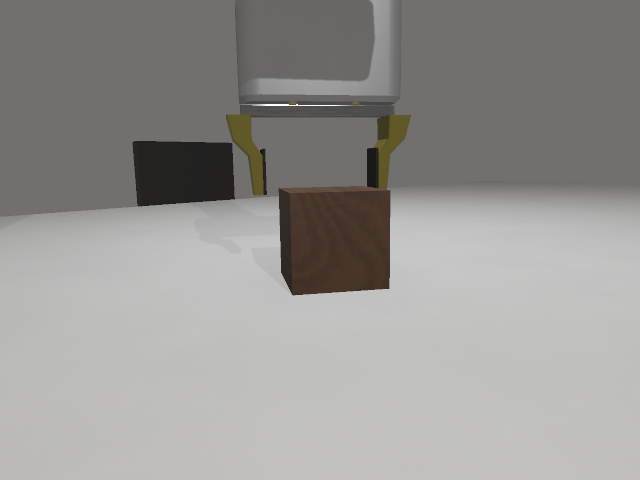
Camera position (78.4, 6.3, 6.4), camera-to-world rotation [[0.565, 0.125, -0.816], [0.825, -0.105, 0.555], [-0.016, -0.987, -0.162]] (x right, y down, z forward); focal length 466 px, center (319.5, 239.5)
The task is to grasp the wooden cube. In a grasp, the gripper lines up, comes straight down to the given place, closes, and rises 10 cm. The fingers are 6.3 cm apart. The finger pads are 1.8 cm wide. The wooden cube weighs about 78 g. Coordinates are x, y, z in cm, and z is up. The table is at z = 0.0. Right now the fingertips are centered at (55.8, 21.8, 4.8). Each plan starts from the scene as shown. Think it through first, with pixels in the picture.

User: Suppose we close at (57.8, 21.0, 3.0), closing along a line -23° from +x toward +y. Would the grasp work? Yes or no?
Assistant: Open fingertips: (319, 220) and (344, 235)
Their height above the table: 3.0 cm
Way in: clear.
The fingers overlap it by 2.1 cm from their tips.
Width at the pads: 5.0 cm
Once gripped, the pads press on it head-on.
Weight: about 78 g
Center of mass: (330, 235), 0.0 cm horizontally from the middle of where it's gripped
The pads can hold that.
Answer: Yes

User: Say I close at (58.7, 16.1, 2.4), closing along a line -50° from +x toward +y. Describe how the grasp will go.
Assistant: Open fingertips: (225, 264) and (280, 239)
Their height above the table: 2.4 cm
Way in: a finger hits the wooden cube at (294, 191).
Answer: A finger hits the wooden cube on the way in.

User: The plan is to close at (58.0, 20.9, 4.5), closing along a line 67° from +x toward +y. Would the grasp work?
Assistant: Open fingertips: (271, 201) and (385, 198)
Their height above the table: 4.5 cm
Way in: clear.
The fingers overlap it by 0.6 cm from their tips.
Width at the pads: 5.0 cm
Once gripped, the pads press on it head-on.
Weight: about 78 g
Center of mass: (330, 235), 0.2 cm horizontally from the middle of where it's gripped
The pads can hold that.
Answer: Yes.
